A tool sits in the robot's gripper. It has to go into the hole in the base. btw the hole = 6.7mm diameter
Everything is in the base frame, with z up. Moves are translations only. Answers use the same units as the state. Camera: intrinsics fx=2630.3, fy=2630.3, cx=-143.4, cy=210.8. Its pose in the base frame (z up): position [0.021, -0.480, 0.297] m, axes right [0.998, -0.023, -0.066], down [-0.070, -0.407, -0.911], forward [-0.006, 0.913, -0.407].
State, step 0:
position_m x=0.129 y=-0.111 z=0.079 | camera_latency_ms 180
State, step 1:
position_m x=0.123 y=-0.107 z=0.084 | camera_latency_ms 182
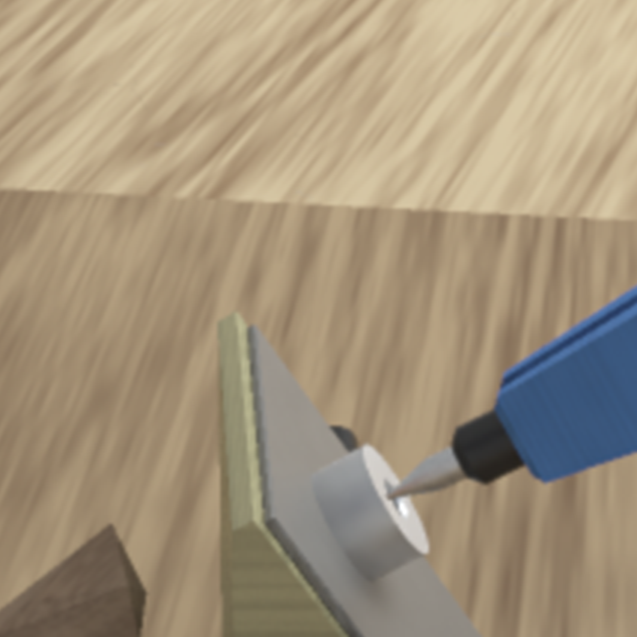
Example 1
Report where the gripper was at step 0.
x=0.129 y=-0.111 z=0.079
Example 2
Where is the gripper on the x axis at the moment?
0.123 m
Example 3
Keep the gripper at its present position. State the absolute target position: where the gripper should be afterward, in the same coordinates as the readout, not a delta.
x=0.123 y=-0.107 z=0.084
